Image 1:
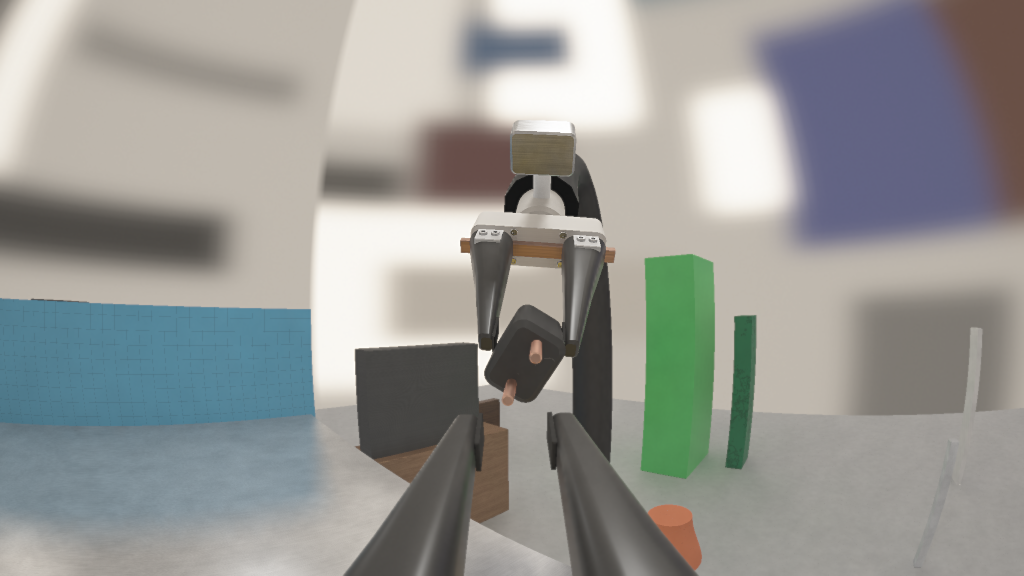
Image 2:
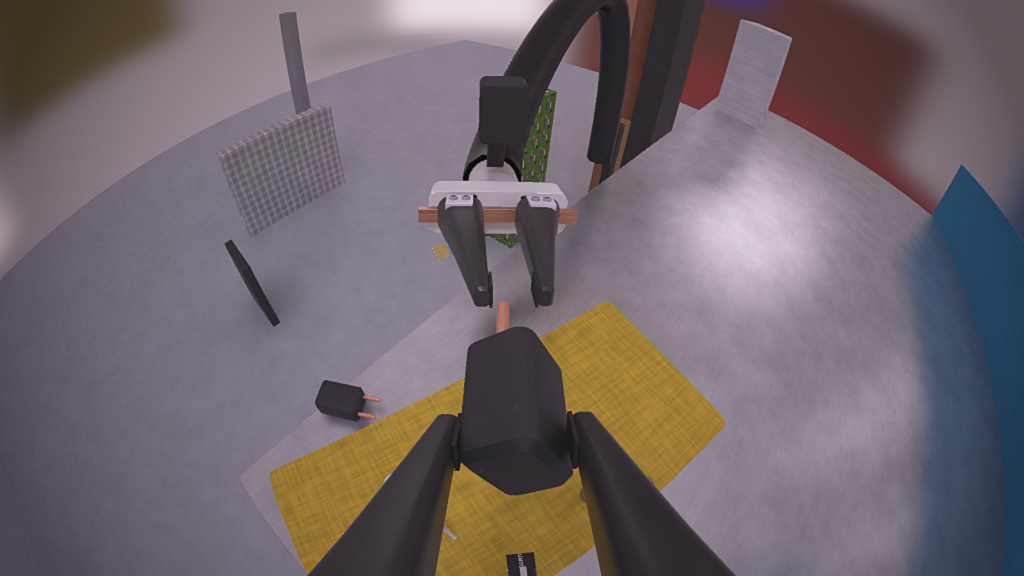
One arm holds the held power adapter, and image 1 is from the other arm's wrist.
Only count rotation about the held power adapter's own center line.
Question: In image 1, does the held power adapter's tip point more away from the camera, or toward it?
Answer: toward

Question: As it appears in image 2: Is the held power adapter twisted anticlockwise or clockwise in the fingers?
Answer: anticlockwise

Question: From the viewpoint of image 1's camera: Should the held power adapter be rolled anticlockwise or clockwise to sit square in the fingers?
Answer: anticlockwise

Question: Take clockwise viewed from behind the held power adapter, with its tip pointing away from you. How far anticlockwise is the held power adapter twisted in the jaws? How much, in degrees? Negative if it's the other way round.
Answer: 27.5

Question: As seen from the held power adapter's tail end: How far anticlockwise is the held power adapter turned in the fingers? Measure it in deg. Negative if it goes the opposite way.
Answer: 27.5

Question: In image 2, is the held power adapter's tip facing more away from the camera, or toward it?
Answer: away
